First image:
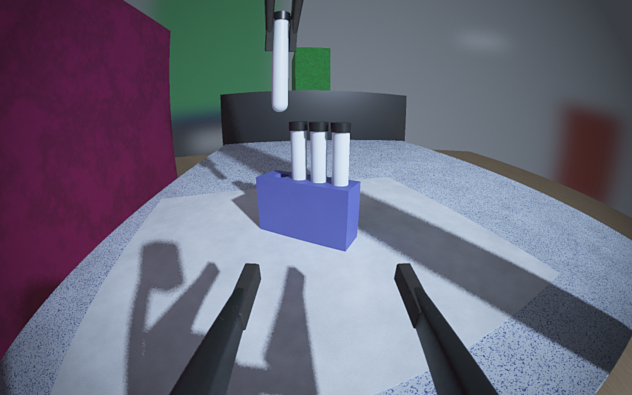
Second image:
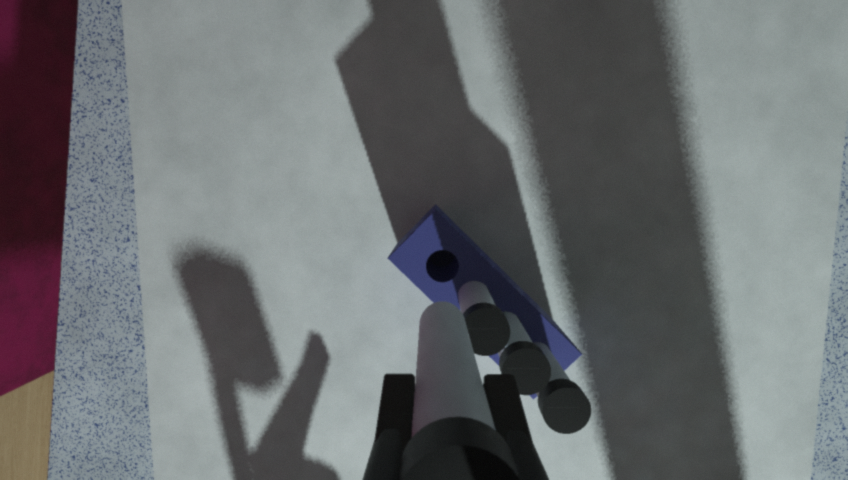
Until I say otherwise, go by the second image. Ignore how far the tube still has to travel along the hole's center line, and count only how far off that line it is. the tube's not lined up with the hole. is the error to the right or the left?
to the left
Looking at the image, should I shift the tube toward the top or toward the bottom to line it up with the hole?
Shift it toward the top of the image.
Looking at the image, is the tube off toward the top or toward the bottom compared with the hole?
It's off toward the bottom of the image.
